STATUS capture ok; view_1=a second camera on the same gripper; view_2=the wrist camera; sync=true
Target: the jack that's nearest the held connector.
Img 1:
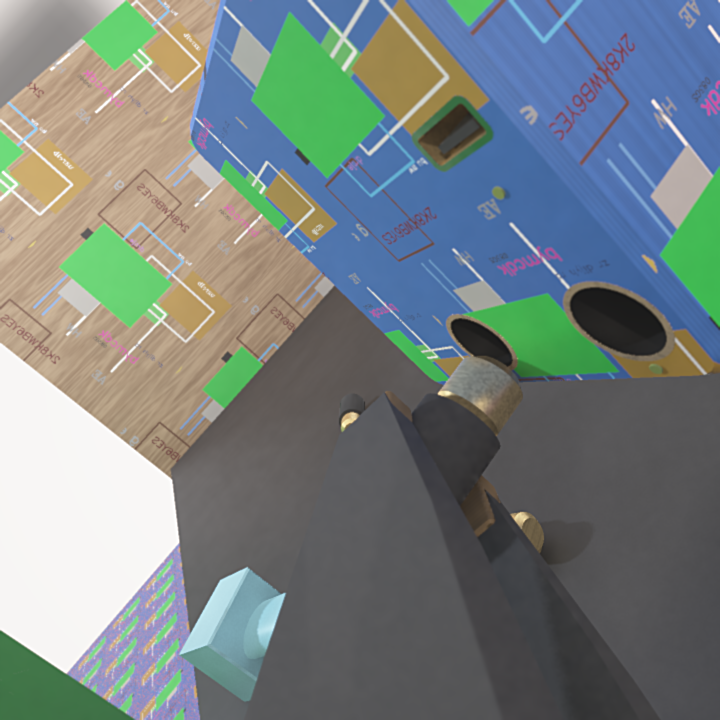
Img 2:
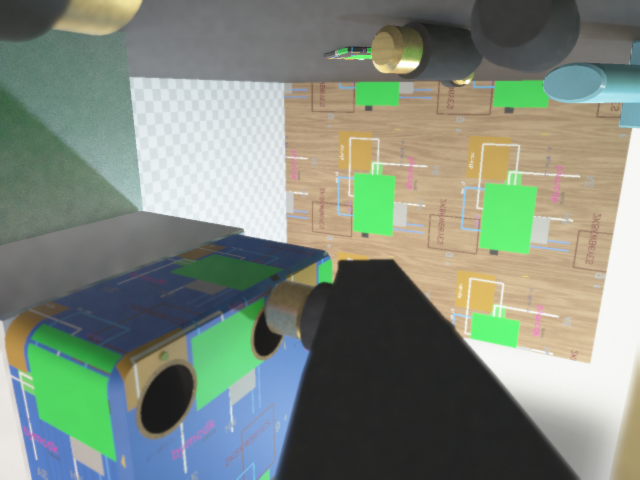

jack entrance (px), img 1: (480, 343)
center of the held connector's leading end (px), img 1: (497, 372)
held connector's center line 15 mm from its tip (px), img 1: (458, 426)
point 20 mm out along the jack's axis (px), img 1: (426, 416)
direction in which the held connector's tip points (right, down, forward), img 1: [0.61, -0.74, 0.28]
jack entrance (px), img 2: (269, 329)
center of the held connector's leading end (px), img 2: (275, 304)
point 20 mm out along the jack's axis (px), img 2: (331, 348)
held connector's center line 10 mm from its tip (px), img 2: (305, 312)
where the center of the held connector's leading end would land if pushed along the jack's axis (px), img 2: (271, 303)
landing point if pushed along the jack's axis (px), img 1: (501, 367)

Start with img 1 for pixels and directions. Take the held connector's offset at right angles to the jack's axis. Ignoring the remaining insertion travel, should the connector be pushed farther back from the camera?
No.

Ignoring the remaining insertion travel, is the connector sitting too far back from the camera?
Yes.

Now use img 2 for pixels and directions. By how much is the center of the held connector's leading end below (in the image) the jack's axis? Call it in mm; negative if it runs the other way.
-7.1
